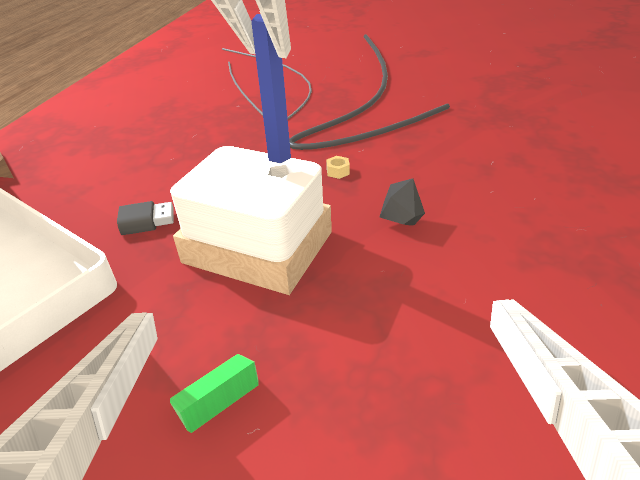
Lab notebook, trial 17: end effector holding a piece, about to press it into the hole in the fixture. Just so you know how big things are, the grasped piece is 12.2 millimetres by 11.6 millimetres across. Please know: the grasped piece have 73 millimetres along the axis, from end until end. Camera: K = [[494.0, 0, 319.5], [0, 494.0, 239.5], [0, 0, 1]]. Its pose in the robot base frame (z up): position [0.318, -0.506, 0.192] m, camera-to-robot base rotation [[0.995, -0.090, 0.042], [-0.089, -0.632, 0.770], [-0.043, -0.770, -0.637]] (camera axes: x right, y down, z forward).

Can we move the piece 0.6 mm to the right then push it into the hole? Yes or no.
No. That move goes the wrong way. Twist the piece 2 deg anticlockwise, as seen from its top. Move the piece 0.6 mm to the left. Then push it straight in.

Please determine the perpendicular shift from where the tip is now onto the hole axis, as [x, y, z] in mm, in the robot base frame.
[-0.6, 0.3, 0.0]

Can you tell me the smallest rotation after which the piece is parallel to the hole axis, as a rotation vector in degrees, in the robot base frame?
[0, 0, 0]
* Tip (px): [279, 158]
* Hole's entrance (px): [279, 171]
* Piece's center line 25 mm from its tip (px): [274, 115]
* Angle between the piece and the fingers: 27 deg
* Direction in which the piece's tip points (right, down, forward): [0.04, 0.77, 0.64]
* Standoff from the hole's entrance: 7.9 mm
